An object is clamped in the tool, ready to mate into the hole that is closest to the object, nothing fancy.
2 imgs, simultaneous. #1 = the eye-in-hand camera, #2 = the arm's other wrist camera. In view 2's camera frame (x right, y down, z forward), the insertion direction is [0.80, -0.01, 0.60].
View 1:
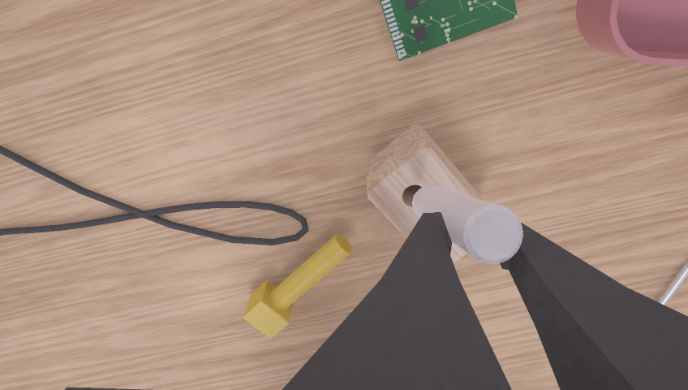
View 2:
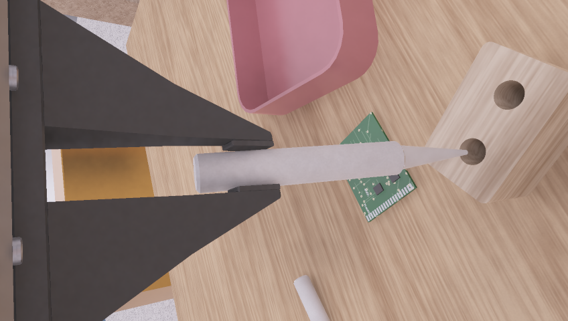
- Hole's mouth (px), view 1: [414, 196]
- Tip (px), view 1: [415, 196]
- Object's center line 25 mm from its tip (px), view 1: [425, 201]
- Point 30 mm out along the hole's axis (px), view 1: [423, 229]
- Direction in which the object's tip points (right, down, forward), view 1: [0.00, -0.07, 1.00]
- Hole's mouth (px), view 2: [472, 151]
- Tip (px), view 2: [466, 152]
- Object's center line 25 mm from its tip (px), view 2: [410, 156]
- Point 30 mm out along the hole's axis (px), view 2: [427, 151]
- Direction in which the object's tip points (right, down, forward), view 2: [0.95, -0.07, 0.29]
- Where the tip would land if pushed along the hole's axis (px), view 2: [469, 152]
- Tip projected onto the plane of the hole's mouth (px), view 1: [414, 193]

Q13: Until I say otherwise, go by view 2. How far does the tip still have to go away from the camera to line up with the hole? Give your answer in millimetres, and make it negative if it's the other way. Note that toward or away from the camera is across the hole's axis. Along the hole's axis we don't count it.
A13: -1.1

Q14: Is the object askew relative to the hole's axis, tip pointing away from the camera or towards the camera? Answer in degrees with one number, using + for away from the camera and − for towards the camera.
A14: -20

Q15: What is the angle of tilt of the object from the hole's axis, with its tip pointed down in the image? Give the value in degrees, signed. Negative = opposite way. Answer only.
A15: -3

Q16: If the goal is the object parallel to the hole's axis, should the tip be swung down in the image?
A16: Yes
